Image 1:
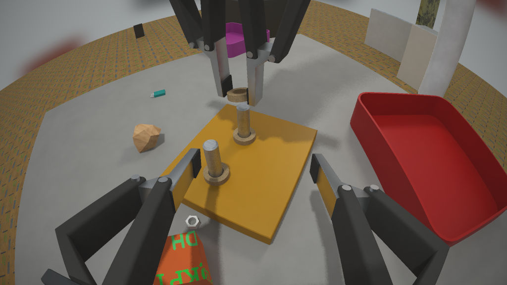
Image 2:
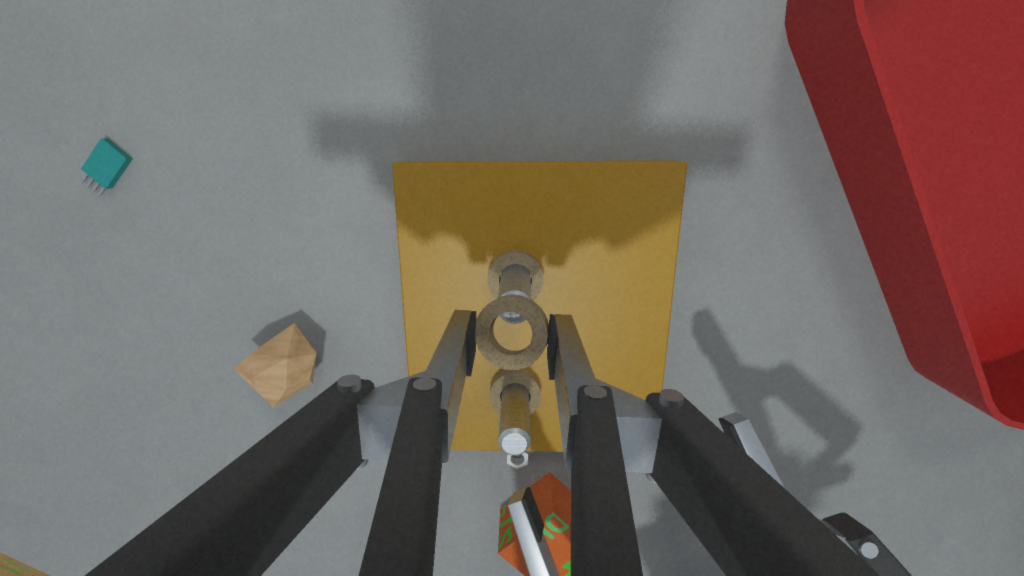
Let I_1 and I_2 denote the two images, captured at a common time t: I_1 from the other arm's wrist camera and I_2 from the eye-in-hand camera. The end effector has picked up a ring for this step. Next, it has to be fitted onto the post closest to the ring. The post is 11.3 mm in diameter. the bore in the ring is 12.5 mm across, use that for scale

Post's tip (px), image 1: [243, 105]
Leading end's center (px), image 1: [240, 97]
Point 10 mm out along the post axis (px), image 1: [242, 95]
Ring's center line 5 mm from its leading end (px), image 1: [240, 91]
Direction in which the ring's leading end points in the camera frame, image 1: [0.09, 0.86, 0.51]
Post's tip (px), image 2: [514, 308]
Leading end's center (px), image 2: [513, 330]
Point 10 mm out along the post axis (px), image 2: [514, 320]
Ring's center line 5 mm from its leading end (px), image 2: [510, 333]
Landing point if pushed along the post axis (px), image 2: [514, 317]
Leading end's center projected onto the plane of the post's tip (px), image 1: [241, 107]
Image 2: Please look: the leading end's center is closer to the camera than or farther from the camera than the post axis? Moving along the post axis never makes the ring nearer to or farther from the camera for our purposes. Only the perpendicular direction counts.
Farther
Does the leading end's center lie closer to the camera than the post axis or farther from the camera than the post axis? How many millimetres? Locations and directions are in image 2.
3 mm farther
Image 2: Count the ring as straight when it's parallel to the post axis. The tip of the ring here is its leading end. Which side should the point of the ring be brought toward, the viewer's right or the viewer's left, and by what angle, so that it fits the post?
The viewer's left, 10.6°
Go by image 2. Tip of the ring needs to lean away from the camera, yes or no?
No
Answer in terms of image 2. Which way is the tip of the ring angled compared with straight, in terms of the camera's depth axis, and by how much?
Away from the camera, 10.7°
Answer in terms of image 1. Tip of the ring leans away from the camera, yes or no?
No
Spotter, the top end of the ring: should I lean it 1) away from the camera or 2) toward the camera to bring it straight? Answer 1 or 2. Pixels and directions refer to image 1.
2
